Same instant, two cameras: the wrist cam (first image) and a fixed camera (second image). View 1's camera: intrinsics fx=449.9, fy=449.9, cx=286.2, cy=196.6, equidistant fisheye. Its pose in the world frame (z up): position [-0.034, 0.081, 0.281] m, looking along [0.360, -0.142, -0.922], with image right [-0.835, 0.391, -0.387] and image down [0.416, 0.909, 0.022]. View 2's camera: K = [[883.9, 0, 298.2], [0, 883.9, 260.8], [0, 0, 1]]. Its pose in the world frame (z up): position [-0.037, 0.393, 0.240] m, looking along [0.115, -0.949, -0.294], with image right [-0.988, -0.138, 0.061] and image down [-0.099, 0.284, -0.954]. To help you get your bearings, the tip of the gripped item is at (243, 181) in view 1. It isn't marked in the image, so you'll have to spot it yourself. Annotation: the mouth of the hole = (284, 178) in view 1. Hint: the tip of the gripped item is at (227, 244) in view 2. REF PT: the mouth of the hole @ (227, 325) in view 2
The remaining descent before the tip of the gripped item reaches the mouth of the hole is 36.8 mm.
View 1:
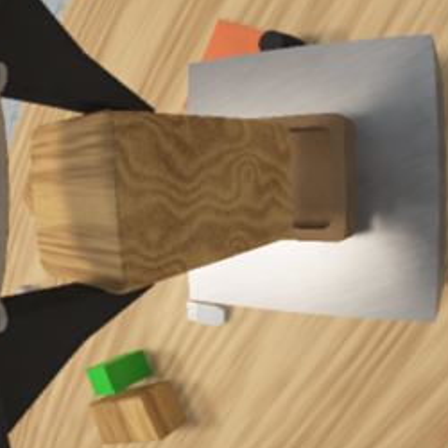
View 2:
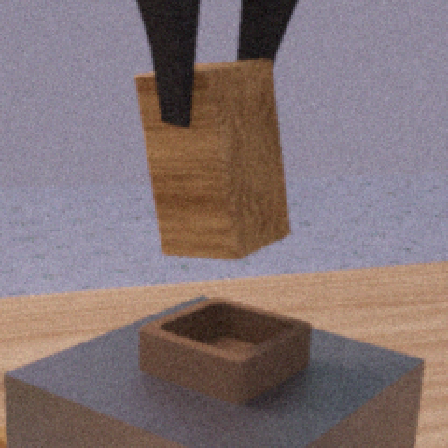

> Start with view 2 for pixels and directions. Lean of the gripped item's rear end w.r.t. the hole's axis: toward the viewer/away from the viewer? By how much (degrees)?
1° away
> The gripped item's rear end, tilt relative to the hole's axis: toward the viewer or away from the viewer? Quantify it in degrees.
1° away
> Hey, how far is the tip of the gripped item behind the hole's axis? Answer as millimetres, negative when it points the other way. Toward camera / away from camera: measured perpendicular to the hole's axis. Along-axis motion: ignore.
-1.0
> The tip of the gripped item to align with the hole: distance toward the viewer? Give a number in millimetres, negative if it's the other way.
-1.0
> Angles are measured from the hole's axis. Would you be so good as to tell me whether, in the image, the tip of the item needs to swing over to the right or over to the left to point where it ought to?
It needs to swing 10° over to the left.
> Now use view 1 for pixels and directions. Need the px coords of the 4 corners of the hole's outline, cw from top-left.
(239, 131), (331, 125), (332, 229), (240, 227)
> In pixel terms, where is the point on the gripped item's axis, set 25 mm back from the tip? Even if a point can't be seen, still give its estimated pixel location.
(196, 186)
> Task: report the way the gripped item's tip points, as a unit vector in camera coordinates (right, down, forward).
[0.52, -0.10, 0.85]
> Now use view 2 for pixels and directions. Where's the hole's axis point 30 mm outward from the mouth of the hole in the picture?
(229, 259)
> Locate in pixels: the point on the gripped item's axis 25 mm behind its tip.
(219, 185)
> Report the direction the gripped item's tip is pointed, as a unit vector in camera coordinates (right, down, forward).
[0.11, 0.95, 0.28]
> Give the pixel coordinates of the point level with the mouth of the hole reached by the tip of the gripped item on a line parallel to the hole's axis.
(224, 326)
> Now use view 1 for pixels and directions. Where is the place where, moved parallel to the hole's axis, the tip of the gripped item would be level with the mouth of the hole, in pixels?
(283, 181)
